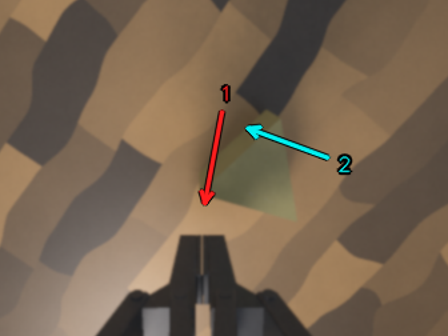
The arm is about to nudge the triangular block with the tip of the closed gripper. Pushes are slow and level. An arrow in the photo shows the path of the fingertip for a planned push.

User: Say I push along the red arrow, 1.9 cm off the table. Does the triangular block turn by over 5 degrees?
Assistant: Yes
